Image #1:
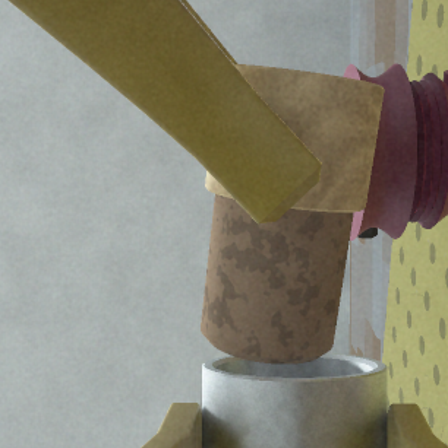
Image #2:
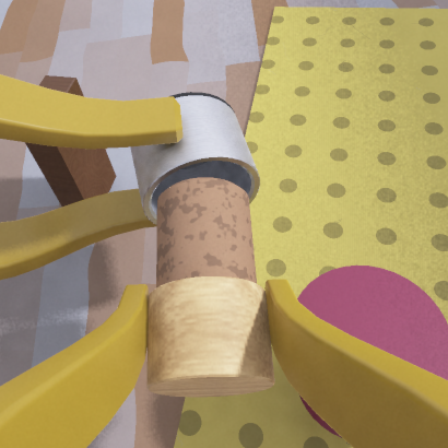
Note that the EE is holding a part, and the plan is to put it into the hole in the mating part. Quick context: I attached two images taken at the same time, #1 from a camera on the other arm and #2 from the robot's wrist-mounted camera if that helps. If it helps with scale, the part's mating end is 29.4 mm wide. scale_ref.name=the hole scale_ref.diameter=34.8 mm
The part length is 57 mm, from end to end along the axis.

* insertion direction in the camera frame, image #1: [0.00, 1.00, 0.02]
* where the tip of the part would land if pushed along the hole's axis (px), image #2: (199, 186)
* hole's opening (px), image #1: (294, 363)

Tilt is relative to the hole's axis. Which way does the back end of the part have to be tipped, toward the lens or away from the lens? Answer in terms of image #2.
Toward the lens

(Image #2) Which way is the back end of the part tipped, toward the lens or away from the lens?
Away from the lens
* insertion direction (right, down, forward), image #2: [-0.23, -0.76, 0.61]
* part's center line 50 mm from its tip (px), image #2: (209, 359)

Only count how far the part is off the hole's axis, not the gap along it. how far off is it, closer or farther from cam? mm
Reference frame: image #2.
closer, 6 mm
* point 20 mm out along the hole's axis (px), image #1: (294, 273)
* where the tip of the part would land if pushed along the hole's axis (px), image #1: (265, 364)
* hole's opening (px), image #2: (202, 197)

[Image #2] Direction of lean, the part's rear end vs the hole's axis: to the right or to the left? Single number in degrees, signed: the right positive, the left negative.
-12

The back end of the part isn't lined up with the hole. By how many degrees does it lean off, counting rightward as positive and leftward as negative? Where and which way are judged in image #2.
-12°
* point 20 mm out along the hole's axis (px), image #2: (217, 247)
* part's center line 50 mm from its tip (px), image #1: (296, 112)
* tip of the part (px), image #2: (202, 197)
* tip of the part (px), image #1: (266, 343)

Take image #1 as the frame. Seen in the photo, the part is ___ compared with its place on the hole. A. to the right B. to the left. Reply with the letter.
B

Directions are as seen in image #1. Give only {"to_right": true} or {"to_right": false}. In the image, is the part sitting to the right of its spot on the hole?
{"to_right": false}
